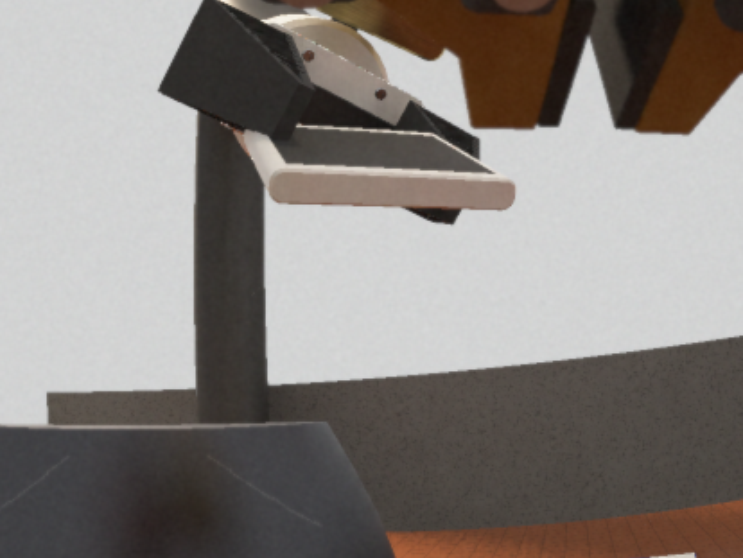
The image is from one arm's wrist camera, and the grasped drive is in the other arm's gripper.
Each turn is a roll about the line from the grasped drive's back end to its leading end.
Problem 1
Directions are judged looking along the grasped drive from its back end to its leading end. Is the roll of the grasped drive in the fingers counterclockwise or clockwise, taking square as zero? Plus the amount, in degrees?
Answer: 23 degrees clockwise
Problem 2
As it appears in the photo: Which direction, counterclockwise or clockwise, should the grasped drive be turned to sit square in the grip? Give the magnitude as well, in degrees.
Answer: 23 degrees clockwise
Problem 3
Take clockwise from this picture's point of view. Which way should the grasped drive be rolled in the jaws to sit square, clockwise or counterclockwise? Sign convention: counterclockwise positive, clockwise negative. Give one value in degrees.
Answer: -23
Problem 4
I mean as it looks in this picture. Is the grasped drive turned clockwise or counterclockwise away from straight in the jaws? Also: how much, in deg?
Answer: 23 degrees counterclockwise
